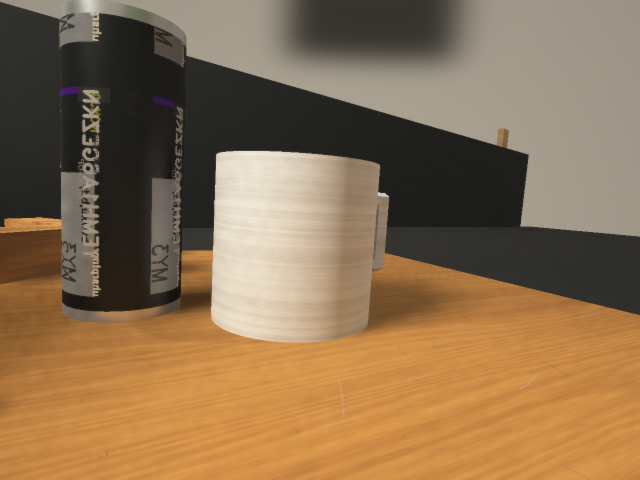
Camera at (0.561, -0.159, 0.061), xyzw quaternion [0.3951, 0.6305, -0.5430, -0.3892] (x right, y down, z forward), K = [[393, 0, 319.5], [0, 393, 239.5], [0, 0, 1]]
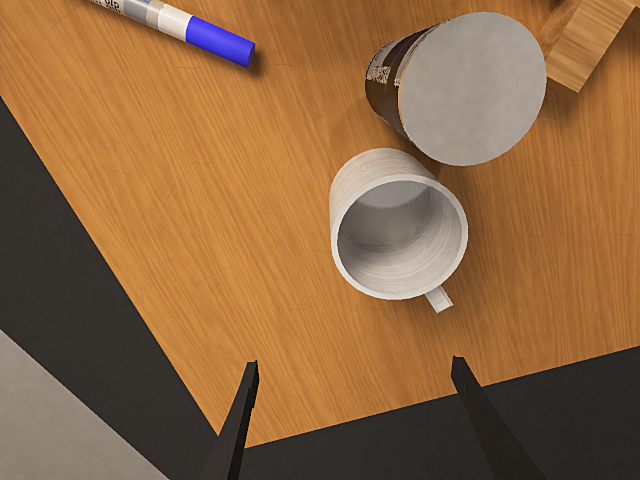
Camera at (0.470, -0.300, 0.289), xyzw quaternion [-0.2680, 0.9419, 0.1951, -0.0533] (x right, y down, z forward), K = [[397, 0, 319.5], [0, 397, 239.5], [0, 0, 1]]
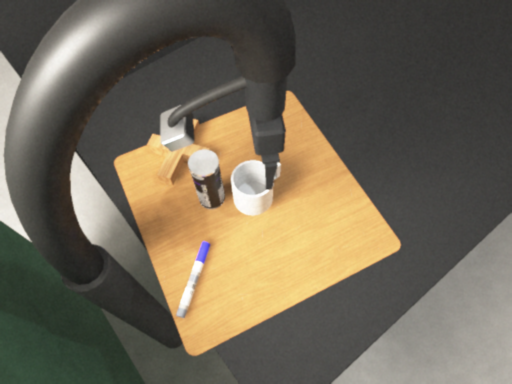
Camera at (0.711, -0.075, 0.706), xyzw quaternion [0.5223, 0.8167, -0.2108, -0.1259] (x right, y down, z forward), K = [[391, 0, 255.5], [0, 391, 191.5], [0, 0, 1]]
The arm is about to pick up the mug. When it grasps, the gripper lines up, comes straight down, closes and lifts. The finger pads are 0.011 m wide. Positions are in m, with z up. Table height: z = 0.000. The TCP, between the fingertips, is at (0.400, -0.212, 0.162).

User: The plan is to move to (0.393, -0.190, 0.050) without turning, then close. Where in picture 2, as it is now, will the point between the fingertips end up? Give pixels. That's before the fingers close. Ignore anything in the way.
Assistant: (332, 281)

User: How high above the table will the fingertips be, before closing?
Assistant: 0.050 m

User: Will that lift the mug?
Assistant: No.
